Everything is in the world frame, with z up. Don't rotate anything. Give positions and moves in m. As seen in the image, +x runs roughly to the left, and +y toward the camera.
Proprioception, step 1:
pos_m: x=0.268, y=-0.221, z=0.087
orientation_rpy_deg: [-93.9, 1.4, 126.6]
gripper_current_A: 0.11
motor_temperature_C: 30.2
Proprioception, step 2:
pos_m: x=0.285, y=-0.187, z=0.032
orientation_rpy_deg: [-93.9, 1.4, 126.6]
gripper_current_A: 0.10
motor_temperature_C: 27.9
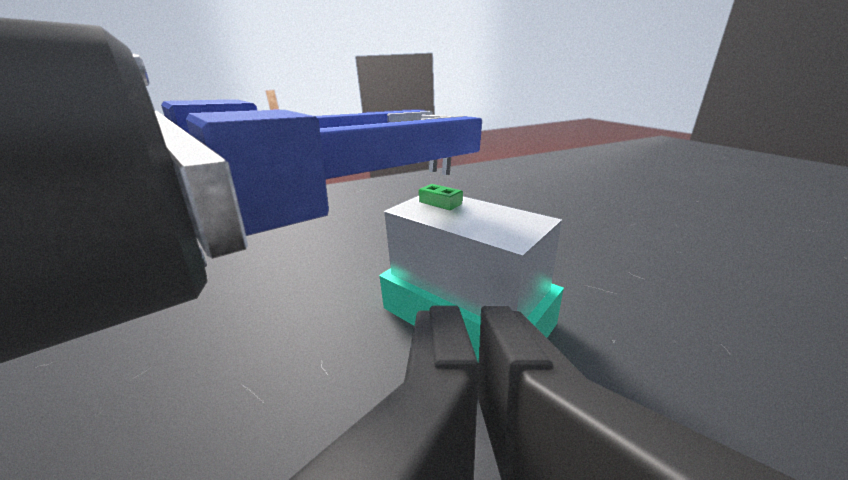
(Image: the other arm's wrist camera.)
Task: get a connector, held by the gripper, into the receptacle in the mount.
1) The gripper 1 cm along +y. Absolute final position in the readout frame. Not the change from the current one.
x=0.285, y=-0.177, z=0.032
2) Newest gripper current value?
0.10 A
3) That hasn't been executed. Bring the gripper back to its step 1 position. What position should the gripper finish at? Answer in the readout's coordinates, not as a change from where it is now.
x=0.268, y=-0.221, z=0.087
